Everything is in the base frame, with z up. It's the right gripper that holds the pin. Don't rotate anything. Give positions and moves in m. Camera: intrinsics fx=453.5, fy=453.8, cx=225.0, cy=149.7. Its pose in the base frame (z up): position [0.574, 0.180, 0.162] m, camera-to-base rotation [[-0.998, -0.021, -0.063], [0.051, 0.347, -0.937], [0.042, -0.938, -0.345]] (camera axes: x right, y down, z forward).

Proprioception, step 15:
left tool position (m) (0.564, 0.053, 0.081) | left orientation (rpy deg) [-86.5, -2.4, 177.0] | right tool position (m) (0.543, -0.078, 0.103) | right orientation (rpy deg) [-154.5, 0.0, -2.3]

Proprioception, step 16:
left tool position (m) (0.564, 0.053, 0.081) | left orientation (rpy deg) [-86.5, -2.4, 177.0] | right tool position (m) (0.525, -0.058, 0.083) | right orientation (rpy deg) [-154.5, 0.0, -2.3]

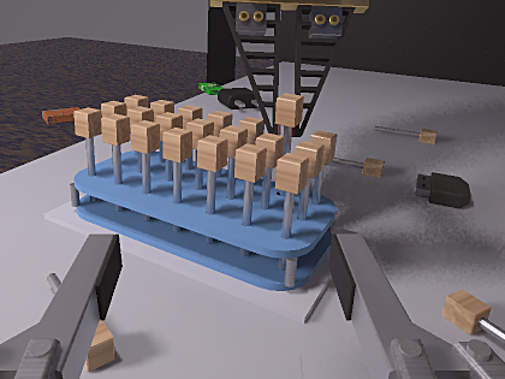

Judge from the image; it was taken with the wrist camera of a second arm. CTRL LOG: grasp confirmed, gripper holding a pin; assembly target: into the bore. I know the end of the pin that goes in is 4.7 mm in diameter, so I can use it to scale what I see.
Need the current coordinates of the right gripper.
(0.525, -0.058, 0.083)
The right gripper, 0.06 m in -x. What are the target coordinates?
(0.465, -0.058, 0.083)
